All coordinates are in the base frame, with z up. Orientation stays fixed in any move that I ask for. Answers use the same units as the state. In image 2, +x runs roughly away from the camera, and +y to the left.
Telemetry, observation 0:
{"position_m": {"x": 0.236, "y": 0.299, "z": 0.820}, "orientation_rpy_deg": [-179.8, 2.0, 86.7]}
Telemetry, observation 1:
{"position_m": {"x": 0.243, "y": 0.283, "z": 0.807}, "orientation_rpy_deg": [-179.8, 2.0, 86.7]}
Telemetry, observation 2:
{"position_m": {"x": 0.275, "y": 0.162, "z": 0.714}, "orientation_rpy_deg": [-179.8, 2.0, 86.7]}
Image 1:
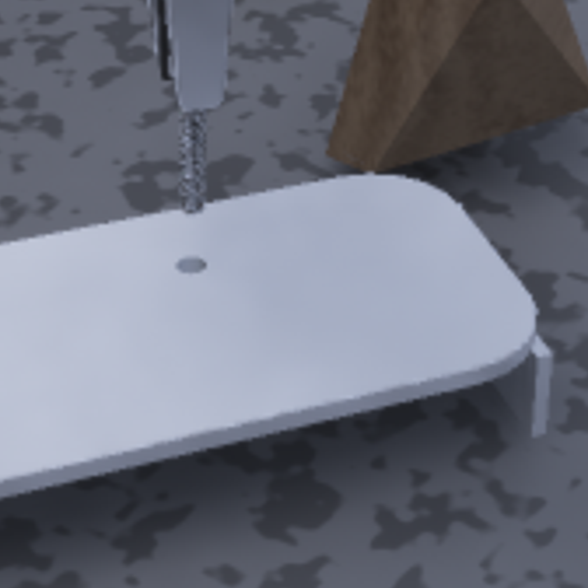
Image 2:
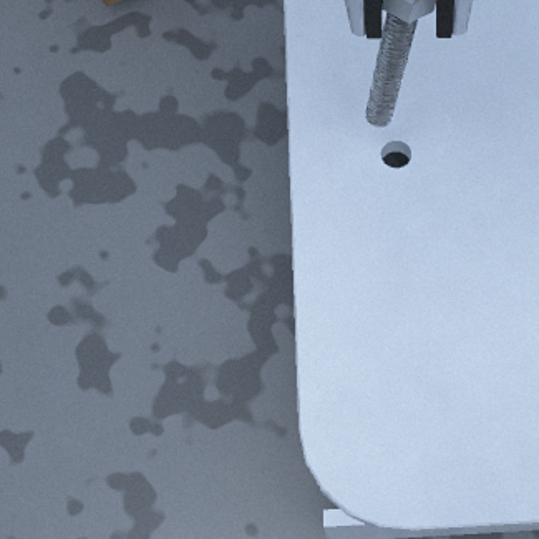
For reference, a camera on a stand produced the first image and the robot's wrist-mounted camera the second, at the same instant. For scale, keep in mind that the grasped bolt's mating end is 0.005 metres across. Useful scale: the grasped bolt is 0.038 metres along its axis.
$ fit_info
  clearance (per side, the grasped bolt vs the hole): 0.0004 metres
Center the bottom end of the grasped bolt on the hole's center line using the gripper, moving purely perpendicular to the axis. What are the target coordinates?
{"x": 0.274, "y": 0.159, "z": 0.714}

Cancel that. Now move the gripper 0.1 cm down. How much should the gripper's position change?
{"x": 0.000, "y": 0.000, "z": -0.001}

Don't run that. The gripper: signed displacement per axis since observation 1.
{"x": 0.032, "y": -0.121, "z": -0.093}
